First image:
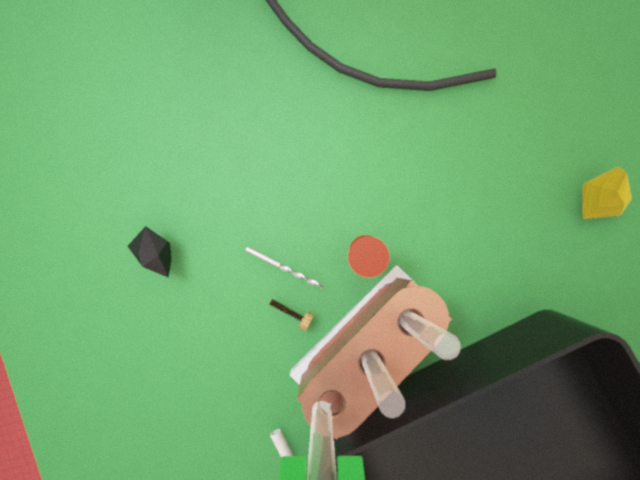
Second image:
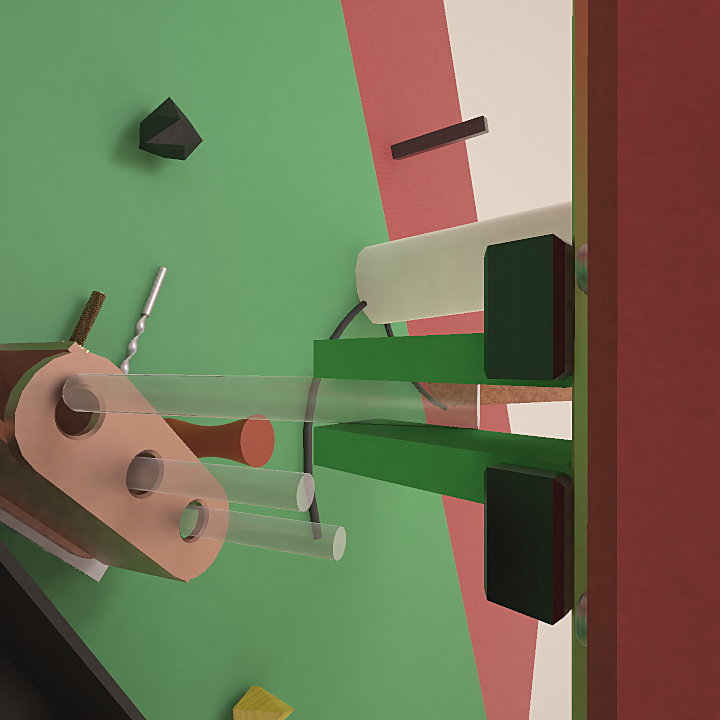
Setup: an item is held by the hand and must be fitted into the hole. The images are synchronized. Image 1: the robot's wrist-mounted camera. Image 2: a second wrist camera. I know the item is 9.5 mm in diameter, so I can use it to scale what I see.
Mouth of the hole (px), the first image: (332, 404)
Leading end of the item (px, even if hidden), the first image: (321, 410)
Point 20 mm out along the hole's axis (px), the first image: (333, 421)
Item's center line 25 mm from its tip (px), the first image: (321, 429)
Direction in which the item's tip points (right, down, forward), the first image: [0.00, 0.14, 0.99]
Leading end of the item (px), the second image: (77, 392)
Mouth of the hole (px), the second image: (81, 412)
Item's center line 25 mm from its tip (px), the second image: (160, 394)
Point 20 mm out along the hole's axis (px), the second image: (140, 415)
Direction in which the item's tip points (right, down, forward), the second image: [-0.95, 0.00, 0.30]
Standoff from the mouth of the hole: 2 mm
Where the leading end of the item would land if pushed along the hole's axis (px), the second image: (73, 392)
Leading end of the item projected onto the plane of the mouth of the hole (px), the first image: (321, 408)

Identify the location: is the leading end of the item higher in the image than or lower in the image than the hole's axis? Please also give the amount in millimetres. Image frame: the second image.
Higher, 5 mm

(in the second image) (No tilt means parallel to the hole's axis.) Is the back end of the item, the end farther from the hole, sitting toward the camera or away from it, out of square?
Away from it

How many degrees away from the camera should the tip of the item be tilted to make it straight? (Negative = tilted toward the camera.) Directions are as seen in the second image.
4°

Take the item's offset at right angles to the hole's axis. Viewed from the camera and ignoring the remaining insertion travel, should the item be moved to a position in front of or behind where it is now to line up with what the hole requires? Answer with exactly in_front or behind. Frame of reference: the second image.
behind
